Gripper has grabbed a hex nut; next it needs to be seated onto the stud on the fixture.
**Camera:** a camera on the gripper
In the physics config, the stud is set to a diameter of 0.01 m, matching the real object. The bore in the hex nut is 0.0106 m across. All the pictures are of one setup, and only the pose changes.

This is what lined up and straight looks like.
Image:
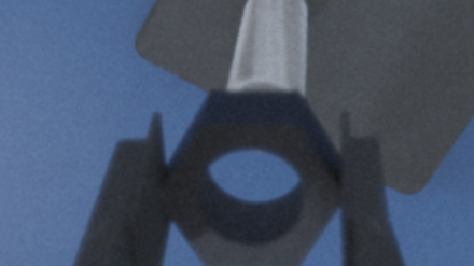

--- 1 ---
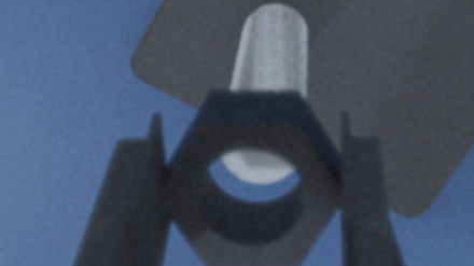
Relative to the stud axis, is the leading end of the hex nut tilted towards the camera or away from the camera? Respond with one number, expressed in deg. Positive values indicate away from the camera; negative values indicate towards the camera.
0.0
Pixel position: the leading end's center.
[256, 158]
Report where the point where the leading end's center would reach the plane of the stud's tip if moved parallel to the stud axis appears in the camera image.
[259, 134]
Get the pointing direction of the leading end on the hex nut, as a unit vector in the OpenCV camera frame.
[-0.01, -0.30, 0.95]

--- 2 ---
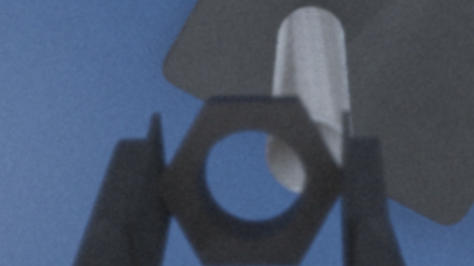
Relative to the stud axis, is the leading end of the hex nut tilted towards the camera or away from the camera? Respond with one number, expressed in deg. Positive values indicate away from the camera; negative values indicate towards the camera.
18.6
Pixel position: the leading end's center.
[255, 170]
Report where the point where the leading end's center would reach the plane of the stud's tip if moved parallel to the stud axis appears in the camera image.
[257, 156]
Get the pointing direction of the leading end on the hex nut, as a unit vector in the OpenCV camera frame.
[-0.03, 0.02, 1.00]

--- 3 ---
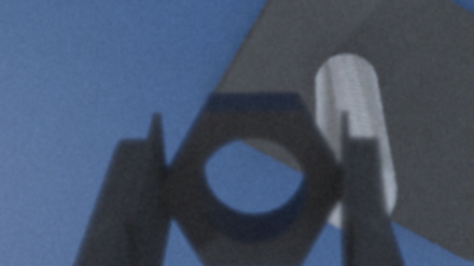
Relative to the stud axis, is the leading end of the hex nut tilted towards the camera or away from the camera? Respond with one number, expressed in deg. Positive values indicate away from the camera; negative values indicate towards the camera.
8.8
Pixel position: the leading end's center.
[254, 165]
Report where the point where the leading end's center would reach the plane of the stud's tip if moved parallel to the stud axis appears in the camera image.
[259, 131]
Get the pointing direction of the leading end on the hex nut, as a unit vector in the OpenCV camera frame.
[-0.05, -0.11, 0.99]

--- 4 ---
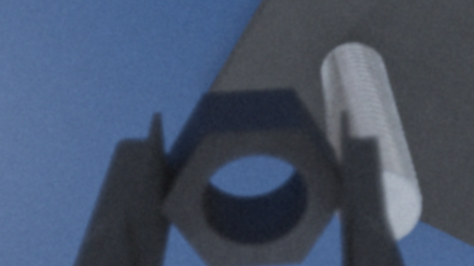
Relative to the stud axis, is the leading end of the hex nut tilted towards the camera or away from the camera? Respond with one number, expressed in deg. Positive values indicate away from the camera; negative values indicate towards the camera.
-4.1
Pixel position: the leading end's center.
[250, 154]
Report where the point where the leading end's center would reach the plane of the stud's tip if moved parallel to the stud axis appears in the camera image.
[250, 144]
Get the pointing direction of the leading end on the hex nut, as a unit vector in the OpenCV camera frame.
[-0.14, -0.39, 0.91]

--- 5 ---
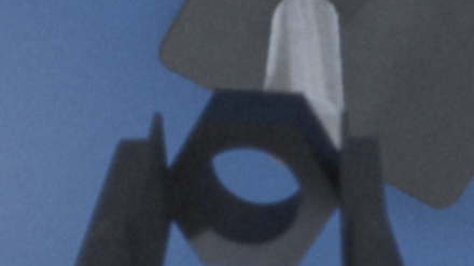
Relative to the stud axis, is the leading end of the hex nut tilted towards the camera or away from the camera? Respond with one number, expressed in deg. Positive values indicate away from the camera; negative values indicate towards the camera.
0.6
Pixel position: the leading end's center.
[261, 158]
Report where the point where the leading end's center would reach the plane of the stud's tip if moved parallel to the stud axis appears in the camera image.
[263, 138]
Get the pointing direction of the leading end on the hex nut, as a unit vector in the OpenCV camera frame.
[0.09, -0.28, 0.96]

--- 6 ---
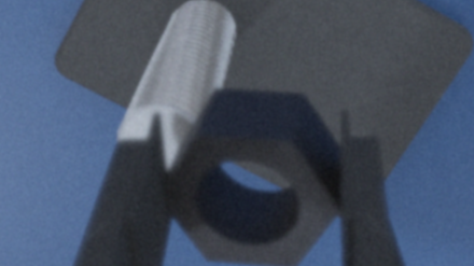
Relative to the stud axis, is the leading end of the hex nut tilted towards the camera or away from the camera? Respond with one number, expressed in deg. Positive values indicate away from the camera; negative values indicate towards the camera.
-11.8
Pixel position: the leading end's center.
[263, 151]
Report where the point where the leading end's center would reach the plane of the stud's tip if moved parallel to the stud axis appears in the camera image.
[264, 142]
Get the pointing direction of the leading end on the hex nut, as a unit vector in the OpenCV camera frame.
[0.12, -0.46, 0.88]

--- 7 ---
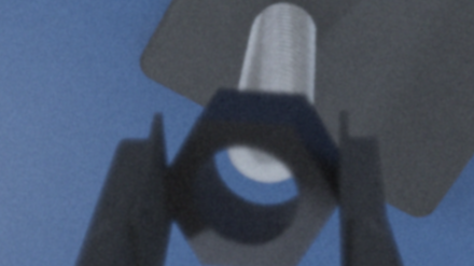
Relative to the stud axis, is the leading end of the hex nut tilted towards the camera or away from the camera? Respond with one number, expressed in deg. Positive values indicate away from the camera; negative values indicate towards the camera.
0.6
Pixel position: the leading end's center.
[263, 159]
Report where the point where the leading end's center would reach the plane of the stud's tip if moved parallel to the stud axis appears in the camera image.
[267, 132]
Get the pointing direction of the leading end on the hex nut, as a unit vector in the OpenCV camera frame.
[0.14, -0.27, 0.95]
